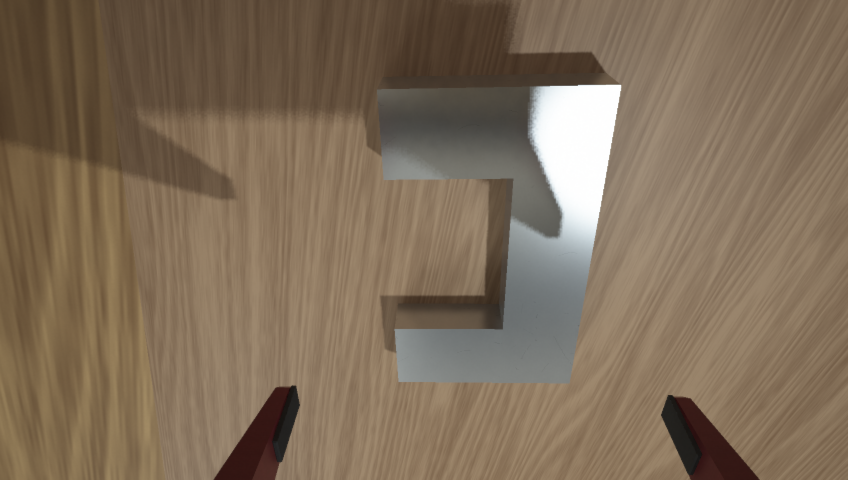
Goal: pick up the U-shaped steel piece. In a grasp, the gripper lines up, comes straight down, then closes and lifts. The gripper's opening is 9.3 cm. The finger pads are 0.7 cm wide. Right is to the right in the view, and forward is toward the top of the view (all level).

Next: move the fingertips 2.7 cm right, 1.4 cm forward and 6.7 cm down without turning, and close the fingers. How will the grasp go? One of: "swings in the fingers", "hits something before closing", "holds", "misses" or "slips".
holds

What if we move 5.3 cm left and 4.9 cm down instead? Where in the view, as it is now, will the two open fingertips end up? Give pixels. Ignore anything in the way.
[183, 279] and [452, 284]

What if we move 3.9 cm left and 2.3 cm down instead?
[188, 331] and [498, 338]

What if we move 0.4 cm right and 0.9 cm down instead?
[319, 368] and [664, 376]

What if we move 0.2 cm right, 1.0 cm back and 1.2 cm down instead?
[319, 387] and [645, 395]

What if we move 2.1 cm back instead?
[307, 446] and [645, 456]

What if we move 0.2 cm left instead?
[288, 394] and [653, 404]
